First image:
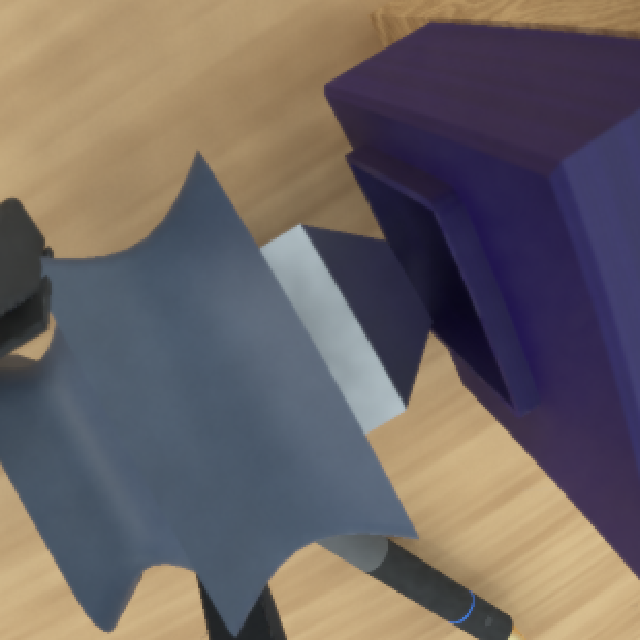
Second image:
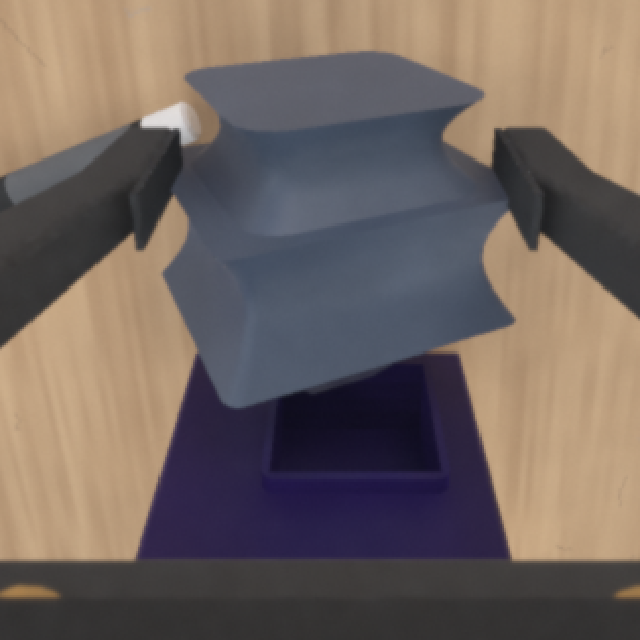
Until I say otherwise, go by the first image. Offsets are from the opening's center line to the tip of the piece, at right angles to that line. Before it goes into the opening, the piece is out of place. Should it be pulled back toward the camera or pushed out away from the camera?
Pulled back
